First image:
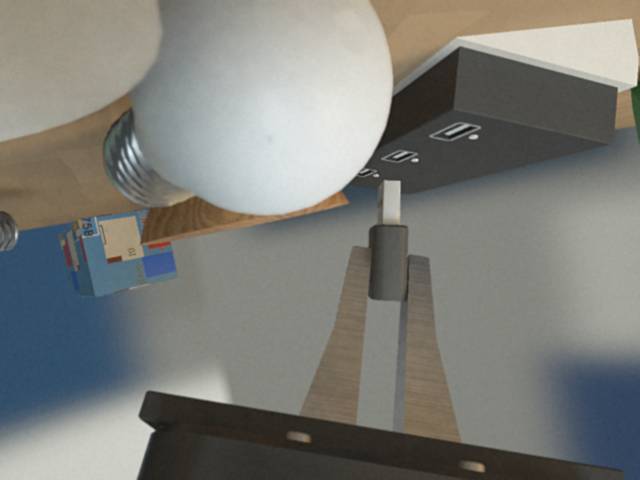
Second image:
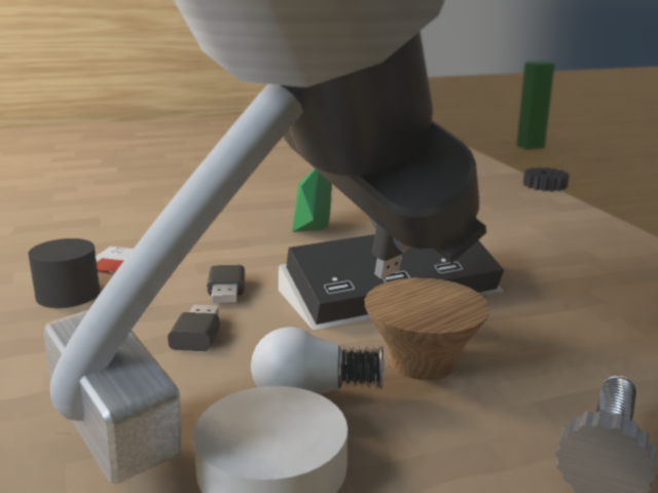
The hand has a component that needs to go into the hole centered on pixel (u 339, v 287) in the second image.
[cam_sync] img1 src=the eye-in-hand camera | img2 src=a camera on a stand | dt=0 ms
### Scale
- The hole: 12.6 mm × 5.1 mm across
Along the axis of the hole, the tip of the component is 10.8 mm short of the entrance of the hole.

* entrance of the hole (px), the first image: (453, 132)
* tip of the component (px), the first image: (389, 183)
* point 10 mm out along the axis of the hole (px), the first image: (449, 173)
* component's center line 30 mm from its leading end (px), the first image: (385, 292)
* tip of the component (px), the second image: (387, 272)
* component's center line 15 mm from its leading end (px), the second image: (391, 246)
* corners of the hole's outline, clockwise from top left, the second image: (324, 285), (349, 281), (353, 288), (328, 292)
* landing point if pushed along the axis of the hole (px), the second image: (382, 289)
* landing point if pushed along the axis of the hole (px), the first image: (393, 145)
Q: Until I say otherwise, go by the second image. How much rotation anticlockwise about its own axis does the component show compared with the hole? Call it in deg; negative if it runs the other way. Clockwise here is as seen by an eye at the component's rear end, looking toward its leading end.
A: 16
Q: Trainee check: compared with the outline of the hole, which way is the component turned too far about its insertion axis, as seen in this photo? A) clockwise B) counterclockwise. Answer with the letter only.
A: B
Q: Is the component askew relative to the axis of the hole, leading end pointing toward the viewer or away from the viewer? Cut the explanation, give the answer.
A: toward
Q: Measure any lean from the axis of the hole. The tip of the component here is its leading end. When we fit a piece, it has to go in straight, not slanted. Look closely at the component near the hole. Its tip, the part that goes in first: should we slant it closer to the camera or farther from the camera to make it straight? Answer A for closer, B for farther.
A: B
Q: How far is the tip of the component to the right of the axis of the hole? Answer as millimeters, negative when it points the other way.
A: 20
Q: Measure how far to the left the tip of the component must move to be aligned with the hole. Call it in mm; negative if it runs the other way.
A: 20
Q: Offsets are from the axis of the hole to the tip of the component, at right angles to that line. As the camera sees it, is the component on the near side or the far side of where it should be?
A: the far side
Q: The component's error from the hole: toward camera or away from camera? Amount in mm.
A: Away from camera, 5 mm.
